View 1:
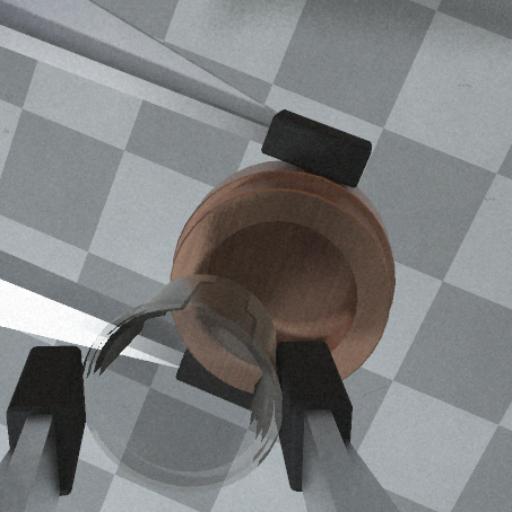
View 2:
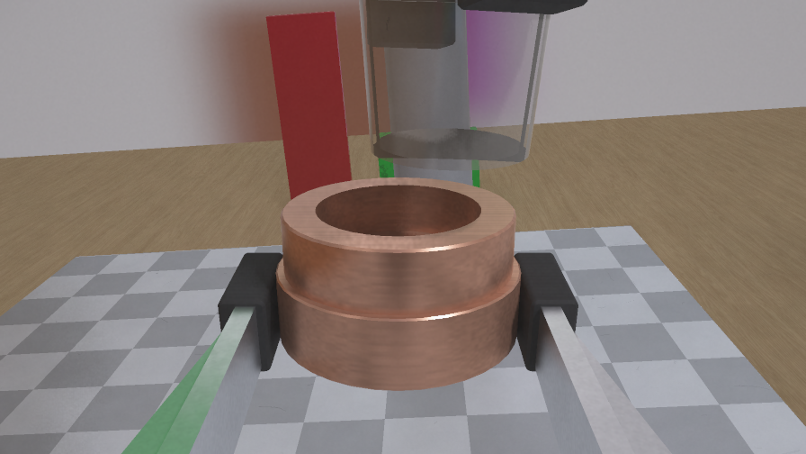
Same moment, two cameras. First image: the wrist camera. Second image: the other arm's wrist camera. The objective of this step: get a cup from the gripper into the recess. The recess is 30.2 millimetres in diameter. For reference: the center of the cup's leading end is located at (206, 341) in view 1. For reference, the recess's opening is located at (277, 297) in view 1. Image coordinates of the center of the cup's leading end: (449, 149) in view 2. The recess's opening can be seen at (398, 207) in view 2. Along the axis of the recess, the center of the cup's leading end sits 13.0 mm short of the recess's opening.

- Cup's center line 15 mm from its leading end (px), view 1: (190, 375)
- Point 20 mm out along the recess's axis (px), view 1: (269, 335)
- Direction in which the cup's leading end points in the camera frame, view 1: [0.20, -0.31, 0.93]
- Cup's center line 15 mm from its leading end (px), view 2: (452, 53)
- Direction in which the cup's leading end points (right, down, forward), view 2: [-0.01, 0.94, 0.35]
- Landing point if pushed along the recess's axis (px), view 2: (447, 225)
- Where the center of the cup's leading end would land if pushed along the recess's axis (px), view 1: (215, 317)
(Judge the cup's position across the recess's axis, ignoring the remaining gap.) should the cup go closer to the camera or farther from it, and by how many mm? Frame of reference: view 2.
farther from the camera, 9.4 mm
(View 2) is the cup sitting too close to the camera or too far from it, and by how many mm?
too close to the camera, 9.4 mm
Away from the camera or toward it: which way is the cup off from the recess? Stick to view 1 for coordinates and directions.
away
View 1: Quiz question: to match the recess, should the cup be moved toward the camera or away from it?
Toward it
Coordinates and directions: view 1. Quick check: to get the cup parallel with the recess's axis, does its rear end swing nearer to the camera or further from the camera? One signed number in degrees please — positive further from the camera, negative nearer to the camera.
-0.6
